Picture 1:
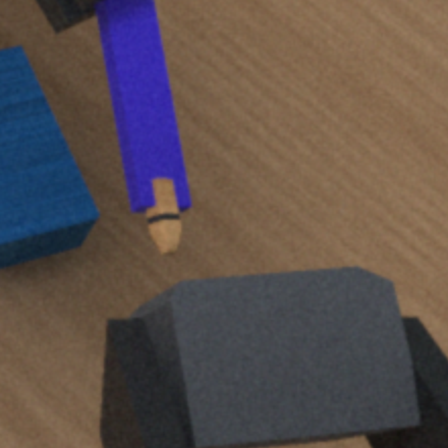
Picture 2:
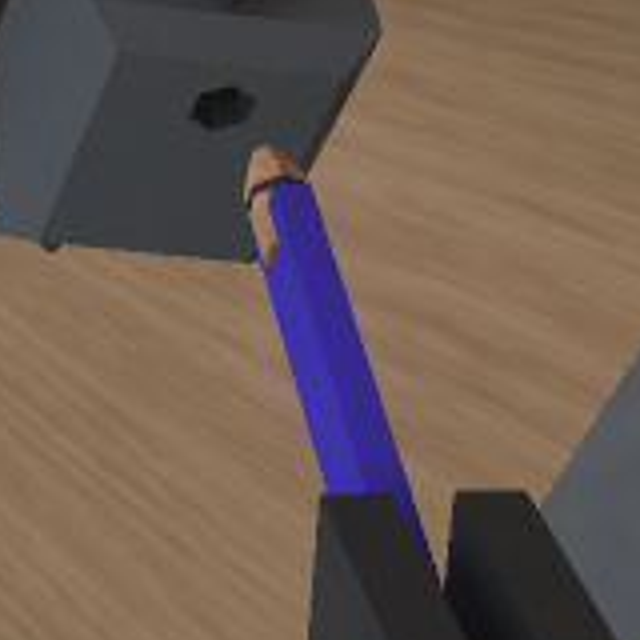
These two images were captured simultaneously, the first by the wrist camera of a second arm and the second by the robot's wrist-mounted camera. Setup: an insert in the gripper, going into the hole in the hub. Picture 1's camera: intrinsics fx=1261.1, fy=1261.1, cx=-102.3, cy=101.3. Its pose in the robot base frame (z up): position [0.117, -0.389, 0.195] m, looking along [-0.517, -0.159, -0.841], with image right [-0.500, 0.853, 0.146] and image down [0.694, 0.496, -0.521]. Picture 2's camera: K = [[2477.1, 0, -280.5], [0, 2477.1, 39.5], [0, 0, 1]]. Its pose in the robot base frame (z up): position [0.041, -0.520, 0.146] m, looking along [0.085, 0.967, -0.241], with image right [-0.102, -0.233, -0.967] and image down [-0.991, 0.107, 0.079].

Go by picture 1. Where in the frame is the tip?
[169, 253]
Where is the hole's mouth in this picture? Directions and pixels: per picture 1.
[192, 292]
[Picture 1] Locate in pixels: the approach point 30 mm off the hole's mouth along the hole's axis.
[146, 31]
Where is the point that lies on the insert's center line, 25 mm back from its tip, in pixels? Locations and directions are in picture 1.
[132, 45]
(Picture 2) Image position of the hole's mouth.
[223, 109]
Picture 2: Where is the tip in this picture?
[263, 153]
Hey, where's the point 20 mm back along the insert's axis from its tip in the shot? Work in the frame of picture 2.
[346, 421]
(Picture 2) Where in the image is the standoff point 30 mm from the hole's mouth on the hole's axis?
[310, 504]
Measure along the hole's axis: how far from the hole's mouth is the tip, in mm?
5 mm
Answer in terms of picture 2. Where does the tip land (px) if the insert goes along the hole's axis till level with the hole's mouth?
[251, 98]
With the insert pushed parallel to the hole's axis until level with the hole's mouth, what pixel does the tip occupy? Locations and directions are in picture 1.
[177, 296]
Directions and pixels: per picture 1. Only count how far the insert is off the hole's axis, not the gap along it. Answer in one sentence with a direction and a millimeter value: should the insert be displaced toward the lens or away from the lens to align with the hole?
It should be displaced 1 mm toward the lens.
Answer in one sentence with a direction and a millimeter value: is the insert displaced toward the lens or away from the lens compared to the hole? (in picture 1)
It is displaced 1 mm away from the lens.
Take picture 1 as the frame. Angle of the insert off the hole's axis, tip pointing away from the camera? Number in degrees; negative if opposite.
-4
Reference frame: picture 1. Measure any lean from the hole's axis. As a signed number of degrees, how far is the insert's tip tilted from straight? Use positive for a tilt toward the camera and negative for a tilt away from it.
+4°
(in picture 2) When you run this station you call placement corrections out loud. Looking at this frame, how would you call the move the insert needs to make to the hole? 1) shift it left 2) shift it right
1
